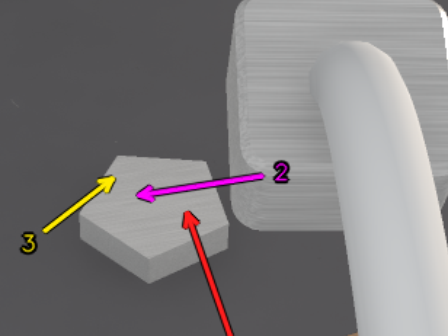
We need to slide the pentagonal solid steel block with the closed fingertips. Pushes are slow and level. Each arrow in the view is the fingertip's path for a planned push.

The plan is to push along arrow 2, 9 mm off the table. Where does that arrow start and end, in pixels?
From [261, 176] to [139, 195]

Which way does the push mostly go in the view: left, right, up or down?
left

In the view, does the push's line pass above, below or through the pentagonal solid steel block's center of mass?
Above it

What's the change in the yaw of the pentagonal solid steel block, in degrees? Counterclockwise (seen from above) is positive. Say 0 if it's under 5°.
35
